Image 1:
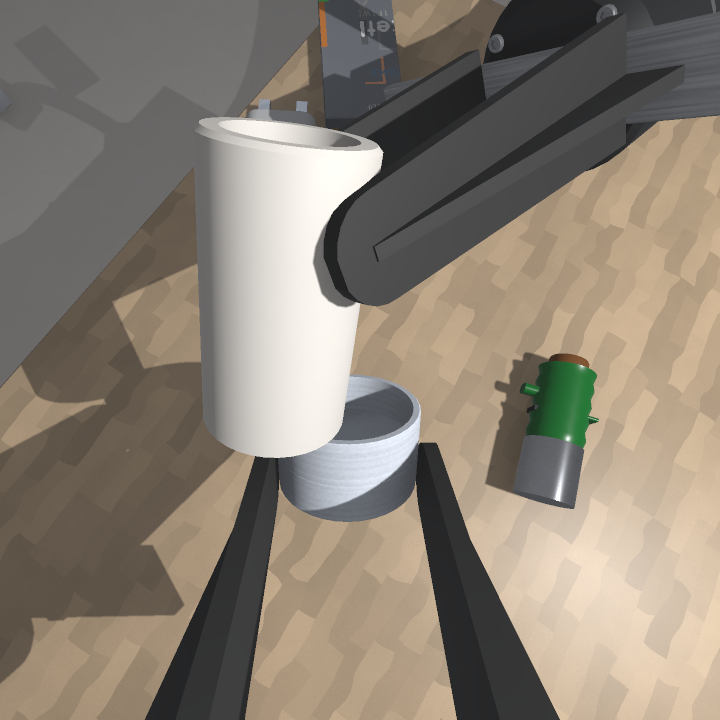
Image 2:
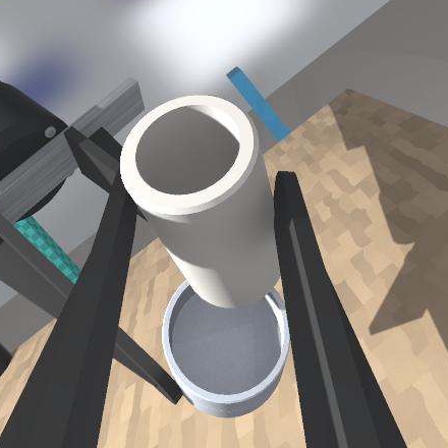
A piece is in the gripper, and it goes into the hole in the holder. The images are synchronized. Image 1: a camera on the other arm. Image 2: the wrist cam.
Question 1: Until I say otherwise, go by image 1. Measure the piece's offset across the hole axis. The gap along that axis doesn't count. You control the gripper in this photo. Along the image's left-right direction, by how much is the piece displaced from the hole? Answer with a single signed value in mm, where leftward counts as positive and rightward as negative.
+19.5 mm
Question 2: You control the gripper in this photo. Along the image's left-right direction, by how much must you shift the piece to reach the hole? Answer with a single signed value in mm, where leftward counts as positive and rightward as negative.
-19.5 mm
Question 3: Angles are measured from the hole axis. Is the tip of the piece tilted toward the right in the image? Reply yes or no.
no
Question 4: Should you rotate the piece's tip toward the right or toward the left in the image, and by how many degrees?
Toward the right, 6°
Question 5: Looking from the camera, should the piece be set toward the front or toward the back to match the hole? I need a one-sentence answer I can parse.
It should be set toward the back.
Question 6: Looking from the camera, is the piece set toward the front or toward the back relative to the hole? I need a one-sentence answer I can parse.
It is set toward the front.
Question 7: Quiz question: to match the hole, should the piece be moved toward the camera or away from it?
Away from it
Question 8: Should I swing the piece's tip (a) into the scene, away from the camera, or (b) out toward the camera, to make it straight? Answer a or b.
b
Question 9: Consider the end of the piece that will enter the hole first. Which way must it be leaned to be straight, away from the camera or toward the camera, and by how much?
Toward the camera, 8°
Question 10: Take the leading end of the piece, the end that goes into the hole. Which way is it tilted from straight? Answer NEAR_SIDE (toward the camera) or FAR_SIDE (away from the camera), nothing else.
FAR_SIDE
